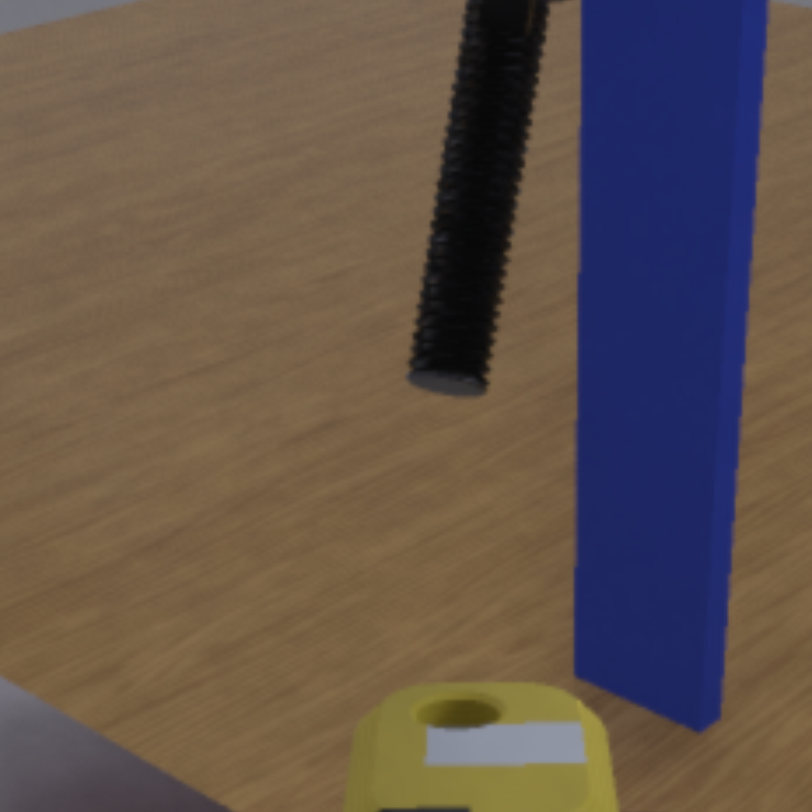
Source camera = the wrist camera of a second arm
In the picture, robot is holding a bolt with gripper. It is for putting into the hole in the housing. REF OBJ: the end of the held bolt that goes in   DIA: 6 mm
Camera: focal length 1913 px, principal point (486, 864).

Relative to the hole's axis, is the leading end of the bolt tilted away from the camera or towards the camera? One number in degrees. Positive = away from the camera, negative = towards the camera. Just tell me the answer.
-25.8
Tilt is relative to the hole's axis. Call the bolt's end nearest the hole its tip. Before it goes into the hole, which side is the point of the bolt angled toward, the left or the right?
It's angled toward the left.
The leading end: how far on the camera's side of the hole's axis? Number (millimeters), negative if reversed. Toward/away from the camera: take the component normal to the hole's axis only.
3.5
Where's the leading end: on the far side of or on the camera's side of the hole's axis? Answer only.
camera's side
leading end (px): (446, 387)
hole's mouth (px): (458, 709)
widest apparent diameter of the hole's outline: 84 px
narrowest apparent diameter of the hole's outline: 33 px
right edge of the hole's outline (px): (500, 709)
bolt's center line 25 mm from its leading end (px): (504, 29)
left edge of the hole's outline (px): (416, 710)
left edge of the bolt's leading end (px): (405, 380)
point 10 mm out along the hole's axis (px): (456, 587)
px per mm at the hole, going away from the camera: 5.1
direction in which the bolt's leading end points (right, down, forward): [-0.16, 0.99, 0.03]
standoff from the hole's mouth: 25.9 mm
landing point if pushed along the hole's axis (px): (452, 728)
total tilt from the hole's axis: 27.6 degrees
